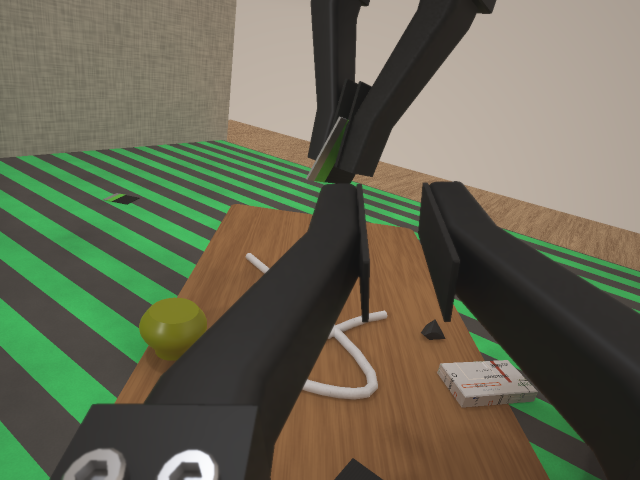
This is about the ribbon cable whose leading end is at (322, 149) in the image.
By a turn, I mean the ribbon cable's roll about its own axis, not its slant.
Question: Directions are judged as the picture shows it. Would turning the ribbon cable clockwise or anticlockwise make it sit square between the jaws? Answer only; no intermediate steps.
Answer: anticlockwise
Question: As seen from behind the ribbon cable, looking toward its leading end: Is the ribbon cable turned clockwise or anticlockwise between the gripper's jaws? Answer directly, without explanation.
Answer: anticlockwise
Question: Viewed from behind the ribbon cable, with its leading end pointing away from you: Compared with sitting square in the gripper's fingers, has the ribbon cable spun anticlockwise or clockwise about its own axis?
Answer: anticlockwise
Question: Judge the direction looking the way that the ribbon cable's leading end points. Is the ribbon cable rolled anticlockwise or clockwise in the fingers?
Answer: anticlockwise
